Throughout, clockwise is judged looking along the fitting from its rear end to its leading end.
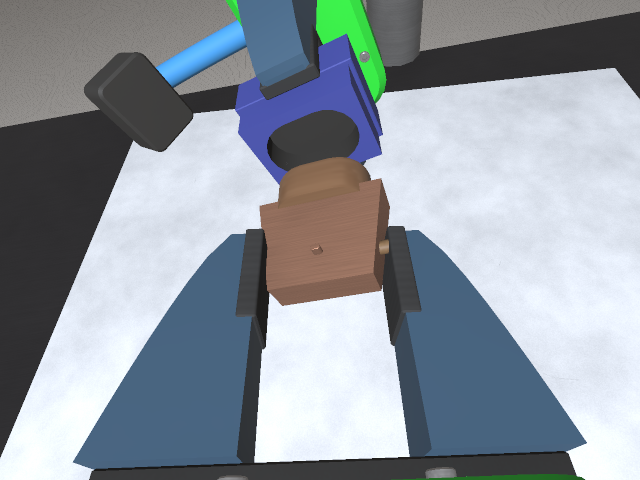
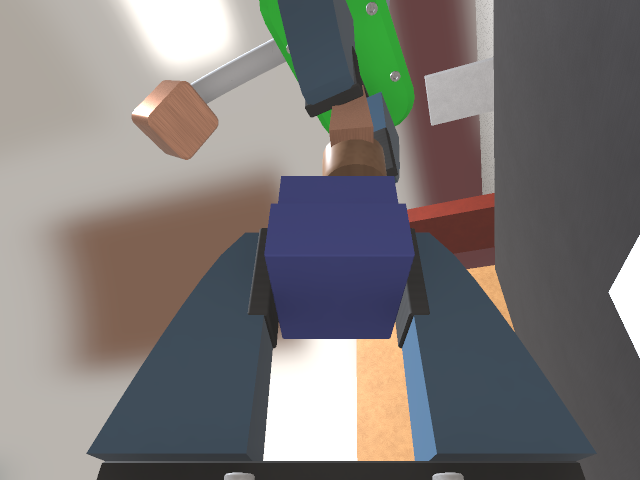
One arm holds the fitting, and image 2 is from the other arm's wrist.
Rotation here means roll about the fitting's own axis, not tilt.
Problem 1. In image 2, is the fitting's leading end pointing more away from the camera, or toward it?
toward

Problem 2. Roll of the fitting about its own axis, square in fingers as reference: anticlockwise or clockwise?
anticlockwise

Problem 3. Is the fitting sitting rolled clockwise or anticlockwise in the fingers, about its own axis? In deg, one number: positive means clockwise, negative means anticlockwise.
-19
